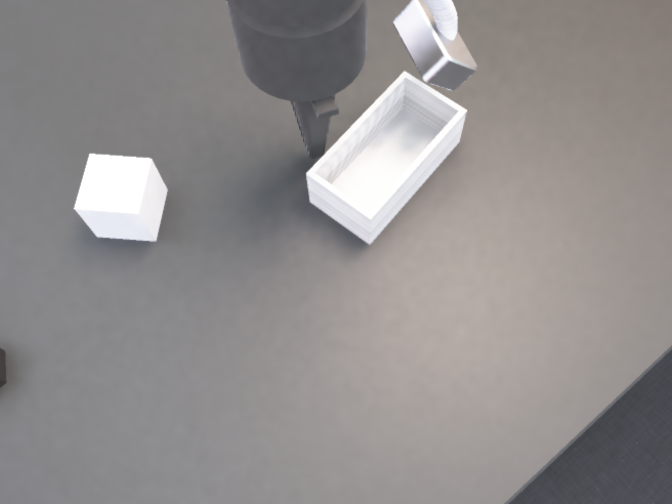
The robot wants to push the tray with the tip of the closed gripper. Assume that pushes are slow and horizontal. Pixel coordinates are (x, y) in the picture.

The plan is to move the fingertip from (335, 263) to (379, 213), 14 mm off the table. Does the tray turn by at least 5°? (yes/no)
yes
